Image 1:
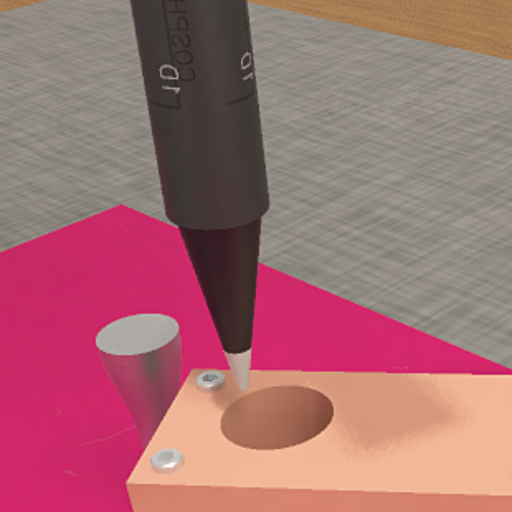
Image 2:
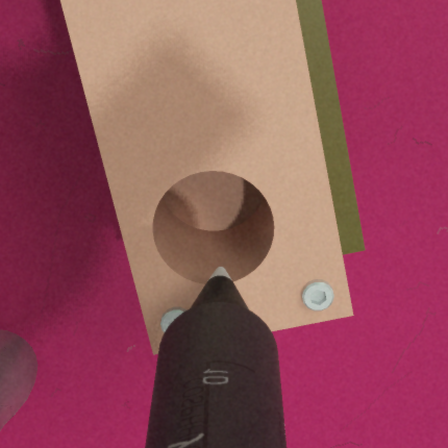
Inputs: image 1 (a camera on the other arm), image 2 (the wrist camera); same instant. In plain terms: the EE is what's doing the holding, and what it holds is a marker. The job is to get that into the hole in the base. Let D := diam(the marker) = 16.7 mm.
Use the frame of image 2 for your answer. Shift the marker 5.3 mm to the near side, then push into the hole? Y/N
No. Tilt the marker's rear end 2 degrees to the far side, pivoting on its leading end. Then make that move, and slide it straight in.
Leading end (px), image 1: (243, 388)
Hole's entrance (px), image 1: (277, 416)
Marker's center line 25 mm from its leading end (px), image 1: (225, 262)
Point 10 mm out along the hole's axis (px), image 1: (269, 369)
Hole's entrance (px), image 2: (213, 229)
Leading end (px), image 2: (220, 271)
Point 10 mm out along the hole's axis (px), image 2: (213, 250)
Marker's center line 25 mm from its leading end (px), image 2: (219, 330)
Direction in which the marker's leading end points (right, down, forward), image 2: [-0.05, -0.35, 0.93]
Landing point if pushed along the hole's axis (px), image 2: (220, 258)
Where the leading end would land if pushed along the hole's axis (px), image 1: (248, 415)
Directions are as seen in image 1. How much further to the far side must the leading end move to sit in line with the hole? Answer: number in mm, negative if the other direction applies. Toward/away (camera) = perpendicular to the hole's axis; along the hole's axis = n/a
-1.9
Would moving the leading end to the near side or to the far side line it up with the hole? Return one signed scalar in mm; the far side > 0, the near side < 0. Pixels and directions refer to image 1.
-1.9
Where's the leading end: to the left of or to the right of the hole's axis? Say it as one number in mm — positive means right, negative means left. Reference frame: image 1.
-5.1
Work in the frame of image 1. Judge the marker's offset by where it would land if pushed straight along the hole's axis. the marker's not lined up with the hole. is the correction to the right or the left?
to the right
